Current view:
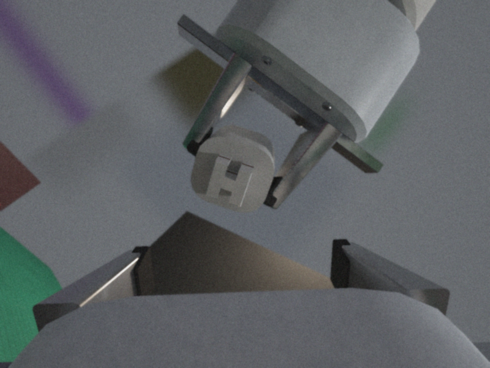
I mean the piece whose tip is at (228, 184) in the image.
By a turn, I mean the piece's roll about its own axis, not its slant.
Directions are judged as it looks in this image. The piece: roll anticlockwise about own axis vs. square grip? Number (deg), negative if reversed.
17.3
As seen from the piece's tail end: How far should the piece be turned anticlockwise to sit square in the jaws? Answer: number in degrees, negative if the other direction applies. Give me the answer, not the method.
17.3
